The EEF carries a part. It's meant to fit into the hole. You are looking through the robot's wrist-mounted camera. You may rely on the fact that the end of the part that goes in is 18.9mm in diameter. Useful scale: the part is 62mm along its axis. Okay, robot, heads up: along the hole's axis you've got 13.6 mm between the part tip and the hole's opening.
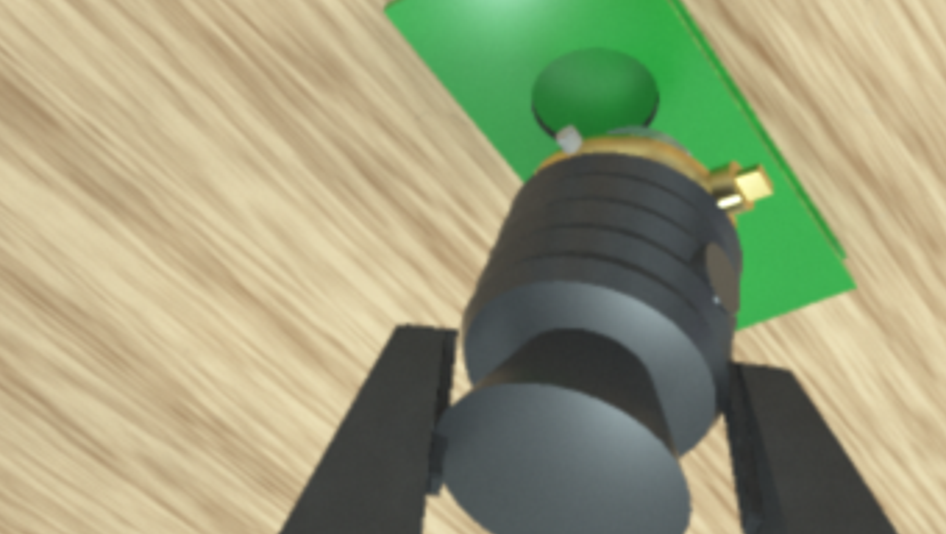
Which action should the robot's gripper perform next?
Swing the part's rear end 12° right and 5° to the far side, pivoting on its tip. Move the part 7 mm left and 5 mm to the near side. Then slide it straight in.

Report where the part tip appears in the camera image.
(640, 174)

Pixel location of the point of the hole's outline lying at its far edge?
(598, 151)

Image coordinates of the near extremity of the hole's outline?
(589, 47)

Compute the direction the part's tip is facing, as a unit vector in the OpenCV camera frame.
[0.33, -0.49, 0.81]

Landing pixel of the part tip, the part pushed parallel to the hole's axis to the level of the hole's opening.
(635, 124)
